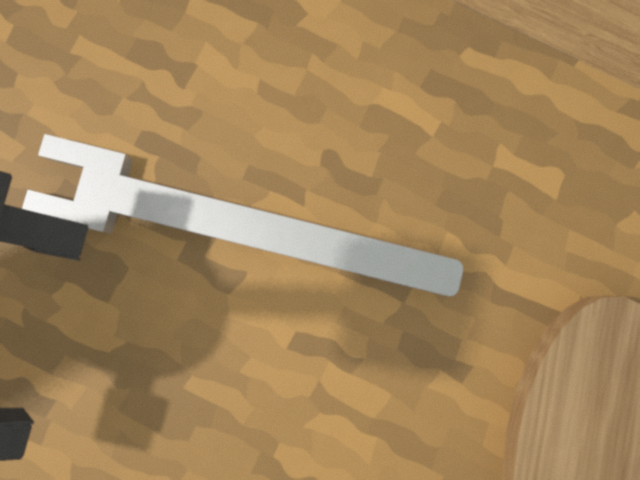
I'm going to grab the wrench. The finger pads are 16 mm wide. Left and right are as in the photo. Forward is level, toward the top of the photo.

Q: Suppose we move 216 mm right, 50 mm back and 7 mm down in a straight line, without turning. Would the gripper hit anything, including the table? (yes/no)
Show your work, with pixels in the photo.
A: Path of the gripper's tip: (51, 335) to (581, 455)
Height above the table: 45 mm to 37 mm
Nothing is in the way.
Answer: no
